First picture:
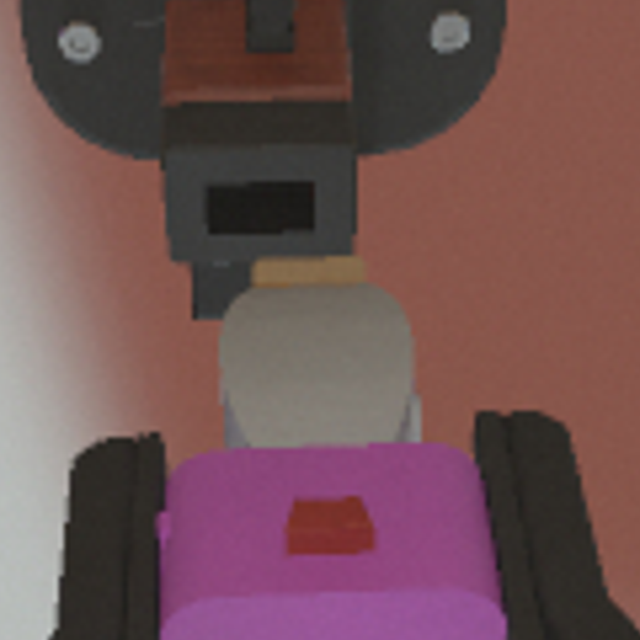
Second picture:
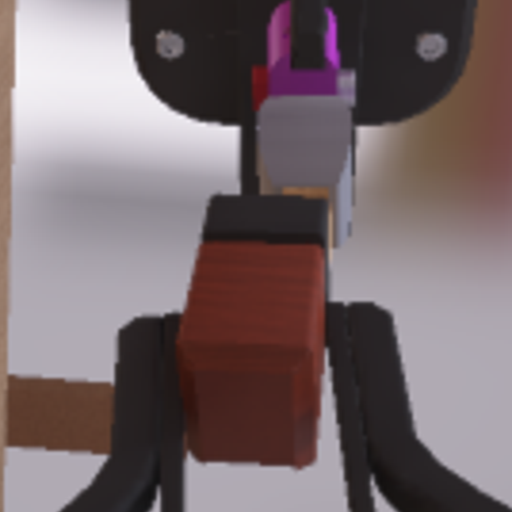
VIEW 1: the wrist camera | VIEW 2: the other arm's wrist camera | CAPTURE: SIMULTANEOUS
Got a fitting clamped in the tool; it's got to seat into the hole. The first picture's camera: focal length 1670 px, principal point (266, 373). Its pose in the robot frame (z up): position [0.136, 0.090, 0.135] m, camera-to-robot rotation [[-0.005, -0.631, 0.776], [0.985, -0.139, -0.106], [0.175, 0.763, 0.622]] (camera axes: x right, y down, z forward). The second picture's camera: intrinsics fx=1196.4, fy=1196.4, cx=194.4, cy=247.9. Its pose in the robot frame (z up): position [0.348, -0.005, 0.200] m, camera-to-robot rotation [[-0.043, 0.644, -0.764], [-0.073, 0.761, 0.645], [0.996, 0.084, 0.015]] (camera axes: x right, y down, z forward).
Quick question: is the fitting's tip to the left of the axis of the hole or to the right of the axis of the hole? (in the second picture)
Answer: Right
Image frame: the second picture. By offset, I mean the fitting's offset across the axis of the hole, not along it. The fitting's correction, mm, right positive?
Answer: -3.7 mm
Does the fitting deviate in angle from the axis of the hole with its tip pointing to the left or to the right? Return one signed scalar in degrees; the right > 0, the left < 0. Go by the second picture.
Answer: 5
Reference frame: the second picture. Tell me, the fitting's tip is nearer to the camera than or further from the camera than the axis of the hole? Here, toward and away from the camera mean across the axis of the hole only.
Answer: Further
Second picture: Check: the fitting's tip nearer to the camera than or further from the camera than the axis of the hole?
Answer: Further
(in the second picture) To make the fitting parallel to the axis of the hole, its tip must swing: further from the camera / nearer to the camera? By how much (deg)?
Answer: 1° further
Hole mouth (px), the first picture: (260, 208)
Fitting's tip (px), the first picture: (308, 281)
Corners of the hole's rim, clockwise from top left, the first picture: (204, 183), (315, 180), (315, 232), (207, 235)
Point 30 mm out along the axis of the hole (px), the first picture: (269, 484)
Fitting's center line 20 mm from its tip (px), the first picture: (320, 448)
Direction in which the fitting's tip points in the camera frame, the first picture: [-0.02, -0.64, 0.76]
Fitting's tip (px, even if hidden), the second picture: (306, 247)
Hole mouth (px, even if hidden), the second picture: (271, 252)
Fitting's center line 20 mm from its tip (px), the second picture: (304, 146)
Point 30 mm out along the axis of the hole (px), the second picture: (294, 100)
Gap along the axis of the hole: 5.5 mm
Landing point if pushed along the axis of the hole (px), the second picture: (302, 280)
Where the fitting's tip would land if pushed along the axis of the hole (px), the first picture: (306, 236)
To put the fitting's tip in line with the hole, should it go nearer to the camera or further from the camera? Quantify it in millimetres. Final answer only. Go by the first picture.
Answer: 3.3 mm nearer
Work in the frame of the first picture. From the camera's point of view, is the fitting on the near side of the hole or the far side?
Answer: The far side.
